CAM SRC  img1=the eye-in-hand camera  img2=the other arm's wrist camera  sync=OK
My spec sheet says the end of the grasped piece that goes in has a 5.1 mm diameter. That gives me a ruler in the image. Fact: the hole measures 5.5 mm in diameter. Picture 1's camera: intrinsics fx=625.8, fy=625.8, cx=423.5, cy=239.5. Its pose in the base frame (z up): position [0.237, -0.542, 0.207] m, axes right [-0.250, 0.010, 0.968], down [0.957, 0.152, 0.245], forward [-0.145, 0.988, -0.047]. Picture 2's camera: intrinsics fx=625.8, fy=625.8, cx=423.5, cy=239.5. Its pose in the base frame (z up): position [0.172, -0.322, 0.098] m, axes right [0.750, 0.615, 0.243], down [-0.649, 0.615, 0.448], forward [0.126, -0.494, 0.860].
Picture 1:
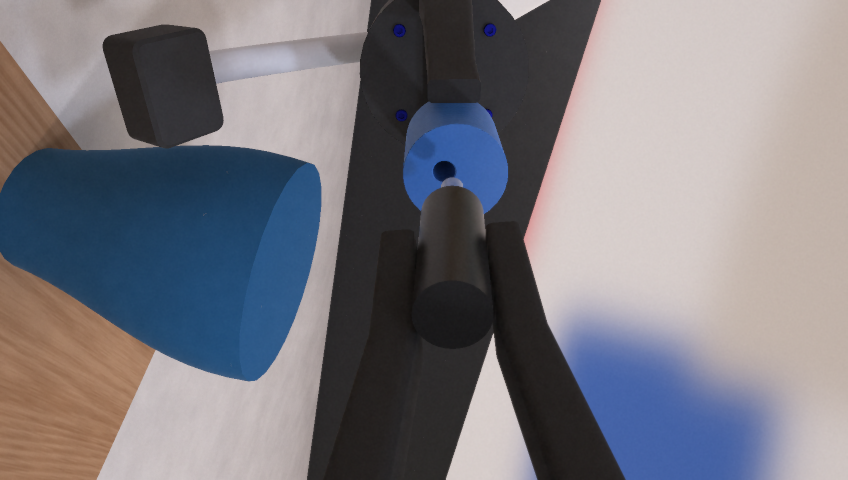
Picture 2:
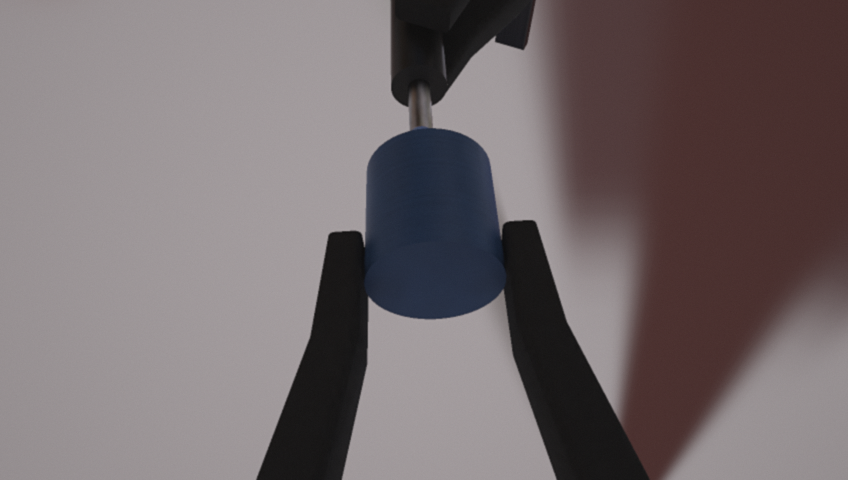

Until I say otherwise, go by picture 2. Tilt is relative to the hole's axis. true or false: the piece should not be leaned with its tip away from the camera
true

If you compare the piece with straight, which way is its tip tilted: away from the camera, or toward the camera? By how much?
Away from the camera, 2 degrees

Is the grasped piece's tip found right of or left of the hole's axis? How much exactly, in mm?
0.2 mm left

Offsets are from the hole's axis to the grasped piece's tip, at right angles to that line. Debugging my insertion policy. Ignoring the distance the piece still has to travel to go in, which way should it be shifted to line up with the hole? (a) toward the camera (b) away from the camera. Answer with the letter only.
a

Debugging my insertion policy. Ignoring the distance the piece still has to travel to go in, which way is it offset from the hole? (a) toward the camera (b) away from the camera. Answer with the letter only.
b

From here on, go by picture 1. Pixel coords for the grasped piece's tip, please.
[452, 187]

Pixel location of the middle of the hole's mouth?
[444, 171]

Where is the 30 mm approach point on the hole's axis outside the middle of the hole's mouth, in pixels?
[447, 225]

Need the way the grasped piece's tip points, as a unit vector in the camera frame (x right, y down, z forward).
[0.04, -0.45, 0.89]

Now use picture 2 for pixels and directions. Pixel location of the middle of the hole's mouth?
[423, 164]

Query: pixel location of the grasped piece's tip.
[421, 134]

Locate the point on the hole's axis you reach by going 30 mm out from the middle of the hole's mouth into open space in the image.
[418, 70]

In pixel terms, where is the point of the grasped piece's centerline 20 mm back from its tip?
[418, 72]

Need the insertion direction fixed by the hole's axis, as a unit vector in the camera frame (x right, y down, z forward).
[0.04, 0.80, -0.60]

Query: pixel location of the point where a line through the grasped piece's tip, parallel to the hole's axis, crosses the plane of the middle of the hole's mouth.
[423, 170]

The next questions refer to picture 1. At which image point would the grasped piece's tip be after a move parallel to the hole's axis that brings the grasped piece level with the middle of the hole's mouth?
[450, 171]
